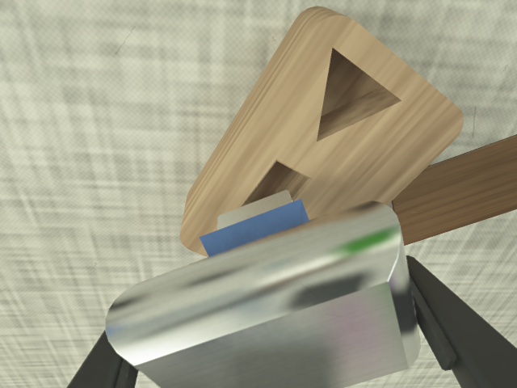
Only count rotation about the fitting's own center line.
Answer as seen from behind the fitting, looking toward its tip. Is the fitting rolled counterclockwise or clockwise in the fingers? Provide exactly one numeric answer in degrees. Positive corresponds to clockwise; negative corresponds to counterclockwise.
-15.0

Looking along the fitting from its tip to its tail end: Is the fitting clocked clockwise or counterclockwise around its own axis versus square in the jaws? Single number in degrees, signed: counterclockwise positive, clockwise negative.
-15.0

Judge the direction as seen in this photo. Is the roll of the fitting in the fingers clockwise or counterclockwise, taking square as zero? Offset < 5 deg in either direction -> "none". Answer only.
Counterclockwise

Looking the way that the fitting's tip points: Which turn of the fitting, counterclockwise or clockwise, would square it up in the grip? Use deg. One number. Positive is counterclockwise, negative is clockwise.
-15.0
